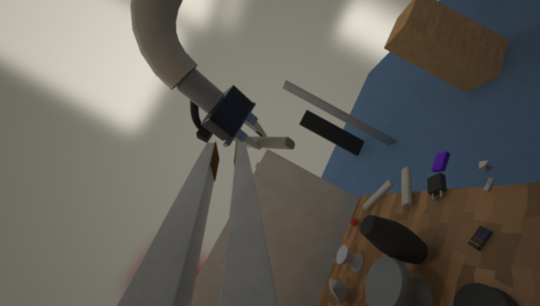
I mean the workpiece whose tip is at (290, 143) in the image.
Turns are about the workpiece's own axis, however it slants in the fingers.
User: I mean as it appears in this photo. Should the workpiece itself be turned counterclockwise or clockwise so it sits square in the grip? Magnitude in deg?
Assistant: clockwise, 12°
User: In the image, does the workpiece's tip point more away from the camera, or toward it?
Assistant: toward
